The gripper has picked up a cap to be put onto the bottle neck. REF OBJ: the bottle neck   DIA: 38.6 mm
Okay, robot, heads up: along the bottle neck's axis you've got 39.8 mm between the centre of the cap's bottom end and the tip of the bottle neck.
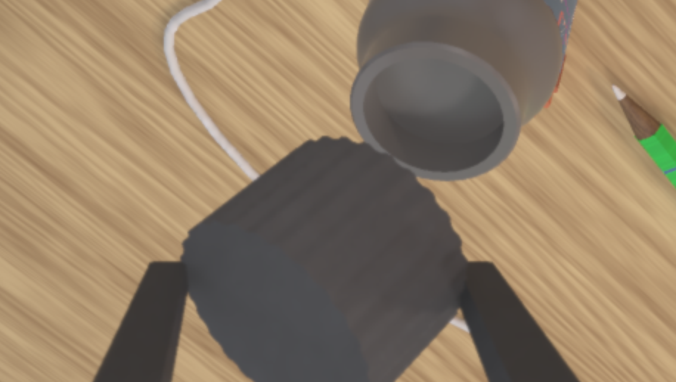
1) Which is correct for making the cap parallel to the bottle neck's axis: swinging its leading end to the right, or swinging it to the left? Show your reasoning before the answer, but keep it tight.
Leading end at (369, 236)
20 mm back along its center line: (303, 296)
If it were straight, that would be at (338, 313)
The difference has a component of 38.9 px to the left
At about 5.55 px/mm, that's 38.9 / 5.55 = 7.0 mm
Its rear end leans asin(7.0 / 20) = 20° that way, so its leading end points to the right
Answer: left
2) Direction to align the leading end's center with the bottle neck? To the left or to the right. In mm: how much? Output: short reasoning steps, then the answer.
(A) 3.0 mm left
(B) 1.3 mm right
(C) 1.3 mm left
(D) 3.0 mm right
Leading end at (369, 236), bottle neck at (431, 118)
Gap along the axis ≈ 39.8 mm
Pushed straight on, it lands at (419, 112)
Its miss has a component of 13.7 px to the left
Scale that way ≈ 4.52 px/mm
Offset = 13.7 / 4.52 = 3.0 mm
Answer: D
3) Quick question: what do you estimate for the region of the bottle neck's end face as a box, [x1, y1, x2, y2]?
[352, 47, 516, 180]
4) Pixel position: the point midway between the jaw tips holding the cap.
(320, 271)
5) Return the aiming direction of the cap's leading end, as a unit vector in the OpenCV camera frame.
[0.66, -0.54, 0.52]
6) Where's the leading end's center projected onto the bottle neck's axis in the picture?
(383, 242)
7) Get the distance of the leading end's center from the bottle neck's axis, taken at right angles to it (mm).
3.0 mm
